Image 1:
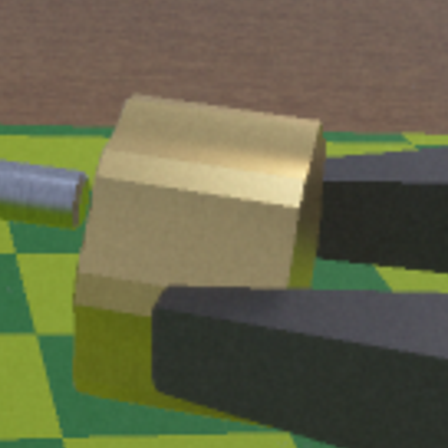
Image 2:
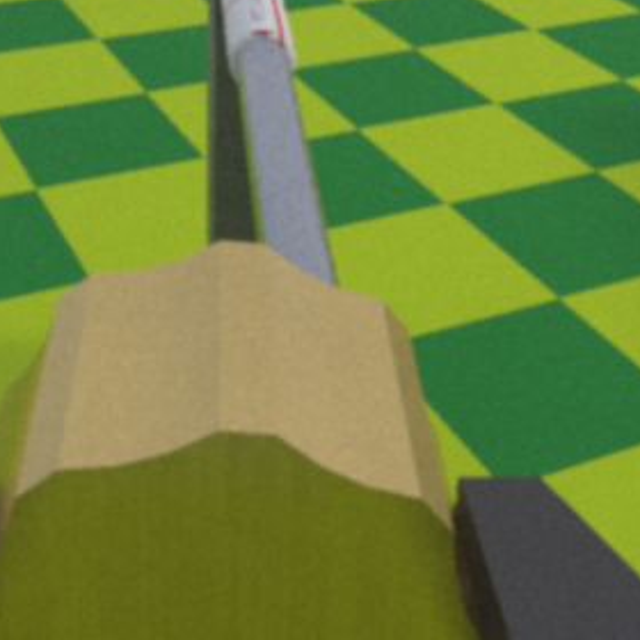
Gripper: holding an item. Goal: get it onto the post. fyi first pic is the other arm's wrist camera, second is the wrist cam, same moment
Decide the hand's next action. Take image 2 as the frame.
Tilt the item's tail end 2 degrees right, pivoting on its leading end. Move the item 8.4 mm right and 0.6 mm toward the camera. Then slide it straight on.

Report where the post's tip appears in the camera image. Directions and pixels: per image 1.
[84, 201]

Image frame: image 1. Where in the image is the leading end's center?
[112, 244]

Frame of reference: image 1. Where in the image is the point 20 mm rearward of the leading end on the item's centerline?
[283, 272]

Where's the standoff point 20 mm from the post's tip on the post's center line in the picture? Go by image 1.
[248, 224]

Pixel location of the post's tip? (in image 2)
[315, 369]

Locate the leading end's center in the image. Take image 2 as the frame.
[219, 427]

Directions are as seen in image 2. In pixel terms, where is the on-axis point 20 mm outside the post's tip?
[345, 543]

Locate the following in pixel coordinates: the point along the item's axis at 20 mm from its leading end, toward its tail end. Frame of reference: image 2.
[217, 623]

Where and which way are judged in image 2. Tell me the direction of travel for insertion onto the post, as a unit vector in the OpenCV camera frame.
[-0.06, -0.39, 0.92]

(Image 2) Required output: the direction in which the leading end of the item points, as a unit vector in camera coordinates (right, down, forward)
[-0.01, -0.39, 0.92]

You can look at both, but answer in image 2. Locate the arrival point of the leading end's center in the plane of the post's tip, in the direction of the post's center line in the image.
[217, 386]

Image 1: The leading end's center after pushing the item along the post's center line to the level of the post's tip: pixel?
[67, 237]
